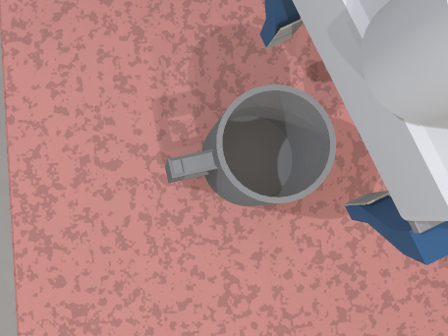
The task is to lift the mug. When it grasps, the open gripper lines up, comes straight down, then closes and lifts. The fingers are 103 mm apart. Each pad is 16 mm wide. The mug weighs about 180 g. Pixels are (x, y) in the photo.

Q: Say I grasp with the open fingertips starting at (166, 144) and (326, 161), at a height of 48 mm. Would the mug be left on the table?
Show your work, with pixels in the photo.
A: Way in: clear.
The fingers overlap it by 35 mm from their tips.
Width at the pads: 77 mm
Once gripped, the pads press on it head-on.
Weight: about 180 g
Center of mass: (249, 155), 6 mm horizontally from the middle of where it's gripped
The pads can hold that.
Answer: No.
